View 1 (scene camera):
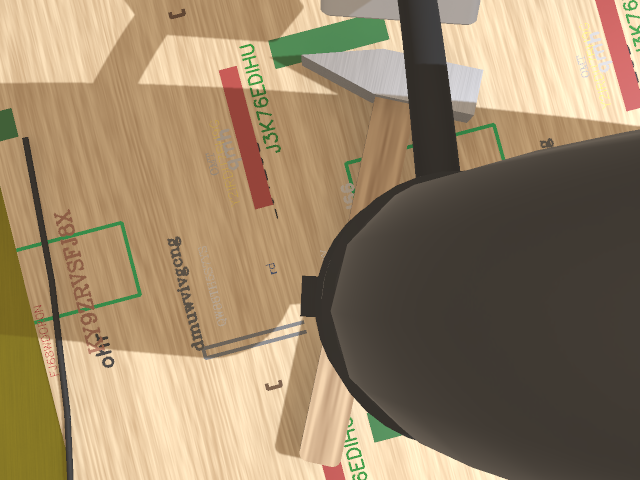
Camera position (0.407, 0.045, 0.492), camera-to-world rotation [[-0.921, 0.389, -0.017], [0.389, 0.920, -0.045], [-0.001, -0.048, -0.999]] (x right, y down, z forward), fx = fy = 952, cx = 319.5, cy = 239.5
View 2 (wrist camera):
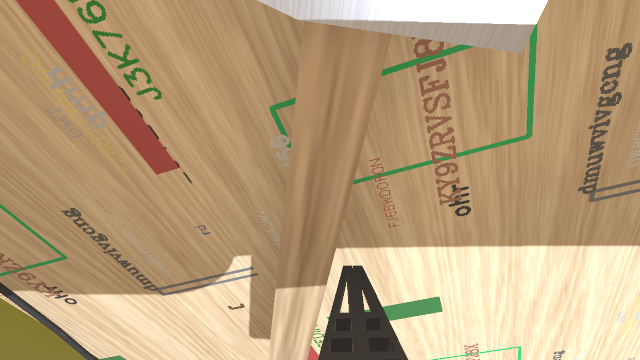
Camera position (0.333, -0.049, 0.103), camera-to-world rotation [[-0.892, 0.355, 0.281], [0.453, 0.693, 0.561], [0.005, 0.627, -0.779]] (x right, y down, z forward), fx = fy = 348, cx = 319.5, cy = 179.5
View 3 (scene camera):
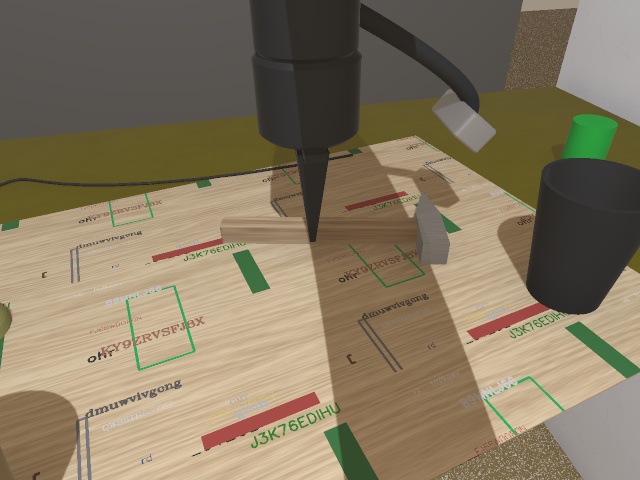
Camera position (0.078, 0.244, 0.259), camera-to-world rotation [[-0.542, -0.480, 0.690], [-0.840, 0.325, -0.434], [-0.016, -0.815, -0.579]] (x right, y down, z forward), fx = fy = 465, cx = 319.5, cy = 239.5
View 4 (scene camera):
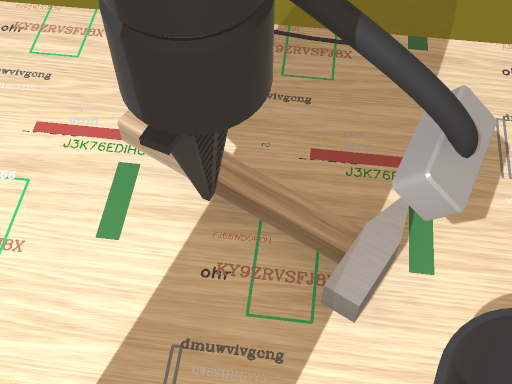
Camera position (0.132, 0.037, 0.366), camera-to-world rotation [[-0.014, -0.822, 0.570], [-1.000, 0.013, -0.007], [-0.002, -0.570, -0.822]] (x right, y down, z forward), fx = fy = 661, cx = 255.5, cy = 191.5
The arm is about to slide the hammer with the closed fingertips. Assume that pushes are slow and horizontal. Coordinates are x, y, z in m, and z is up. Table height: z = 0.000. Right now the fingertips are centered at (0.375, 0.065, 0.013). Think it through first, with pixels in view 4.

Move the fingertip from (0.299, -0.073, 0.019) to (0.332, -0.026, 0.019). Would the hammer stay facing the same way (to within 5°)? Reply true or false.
Center of mass: (351, 249)
Path: (444, 294) to (357, 246)
Looking along the push, its line passes 0.001 m left of the center of mass.
That leaves almost no lever to turn it.
Answer: true
